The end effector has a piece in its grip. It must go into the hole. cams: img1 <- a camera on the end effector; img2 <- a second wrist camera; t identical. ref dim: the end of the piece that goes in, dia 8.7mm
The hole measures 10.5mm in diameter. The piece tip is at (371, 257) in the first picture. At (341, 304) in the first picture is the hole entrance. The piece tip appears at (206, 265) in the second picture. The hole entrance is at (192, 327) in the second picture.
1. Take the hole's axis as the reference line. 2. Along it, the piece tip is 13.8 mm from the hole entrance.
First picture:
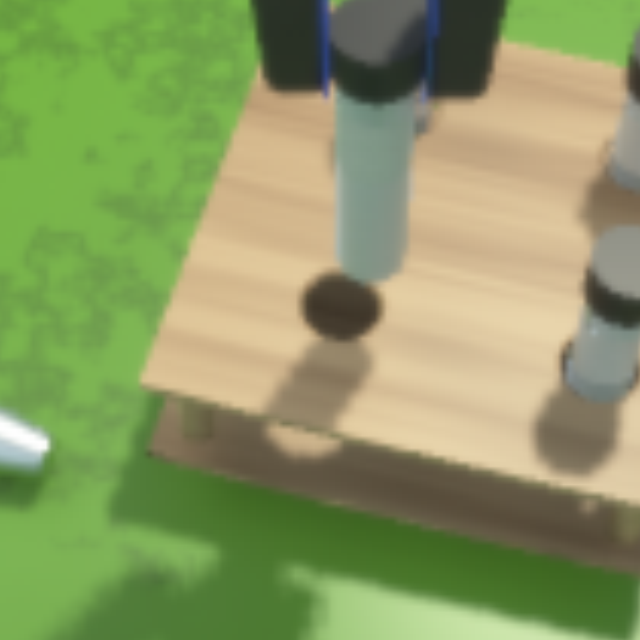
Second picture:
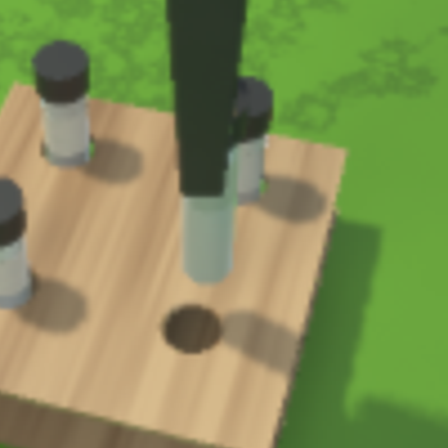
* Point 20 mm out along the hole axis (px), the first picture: (348, 213)
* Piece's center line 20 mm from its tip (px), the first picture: (374, 157)
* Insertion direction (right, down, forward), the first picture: [-0.01, 0.62, 0.78]
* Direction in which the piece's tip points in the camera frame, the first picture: [0.02, 0.62, 0.78]
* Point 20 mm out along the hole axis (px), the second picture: (194, 258)
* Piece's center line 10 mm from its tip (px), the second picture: (207, 230)
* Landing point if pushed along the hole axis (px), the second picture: (204, 312)
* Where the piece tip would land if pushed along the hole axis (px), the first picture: (365, 318)

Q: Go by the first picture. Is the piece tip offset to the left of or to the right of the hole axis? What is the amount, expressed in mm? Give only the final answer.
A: Right, 3.2 mm

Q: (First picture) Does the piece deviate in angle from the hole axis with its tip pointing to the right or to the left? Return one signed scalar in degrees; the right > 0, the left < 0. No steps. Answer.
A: 2

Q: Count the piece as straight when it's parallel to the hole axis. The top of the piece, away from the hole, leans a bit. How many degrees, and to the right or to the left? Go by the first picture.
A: 2° to the left

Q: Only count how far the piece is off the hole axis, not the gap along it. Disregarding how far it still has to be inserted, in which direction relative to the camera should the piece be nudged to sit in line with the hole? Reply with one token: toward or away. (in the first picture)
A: away

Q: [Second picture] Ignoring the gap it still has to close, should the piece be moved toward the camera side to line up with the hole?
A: Yes

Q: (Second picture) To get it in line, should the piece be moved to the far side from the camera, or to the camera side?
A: To the camera side, 3.1 mm.
